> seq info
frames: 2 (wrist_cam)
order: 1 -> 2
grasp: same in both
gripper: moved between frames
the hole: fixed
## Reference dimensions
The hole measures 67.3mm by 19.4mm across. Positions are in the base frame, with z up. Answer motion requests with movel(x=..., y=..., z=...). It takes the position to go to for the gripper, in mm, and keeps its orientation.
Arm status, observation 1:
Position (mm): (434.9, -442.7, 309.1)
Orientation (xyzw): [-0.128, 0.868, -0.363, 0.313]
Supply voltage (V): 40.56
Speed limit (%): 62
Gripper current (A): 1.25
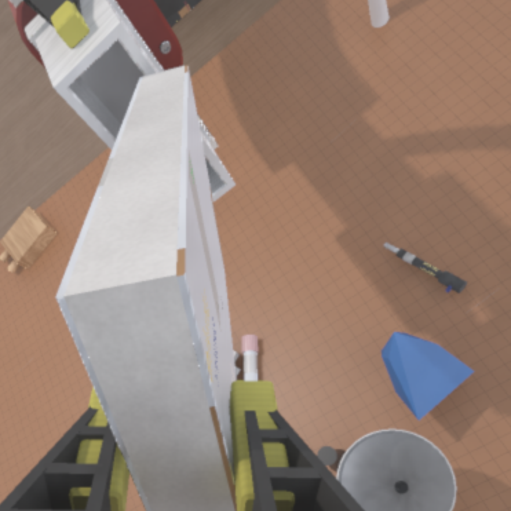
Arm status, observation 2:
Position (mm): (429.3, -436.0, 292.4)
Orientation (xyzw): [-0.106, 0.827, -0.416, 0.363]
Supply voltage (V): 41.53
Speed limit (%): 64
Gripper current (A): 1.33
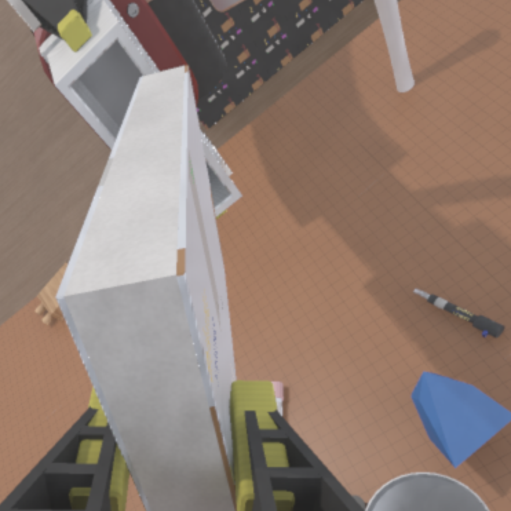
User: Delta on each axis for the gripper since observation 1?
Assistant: (-5.6, 6.7, -16.7)
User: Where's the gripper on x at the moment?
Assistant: 429.3 mm
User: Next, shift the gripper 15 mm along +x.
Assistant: movel(x=444.3, y=-436.0, z=292.4)
